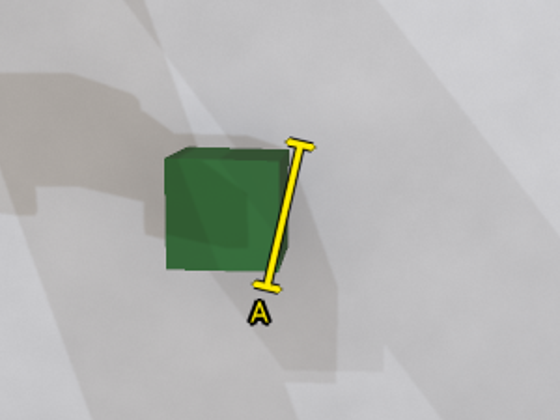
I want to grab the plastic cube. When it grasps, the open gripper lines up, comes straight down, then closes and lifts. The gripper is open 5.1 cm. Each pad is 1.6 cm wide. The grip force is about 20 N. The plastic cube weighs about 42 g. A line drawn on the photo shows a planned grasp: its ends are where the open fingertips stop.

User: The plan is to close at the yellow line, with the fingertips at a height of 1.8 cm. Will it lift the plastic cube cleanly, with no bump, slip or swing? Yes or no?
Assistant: Yes
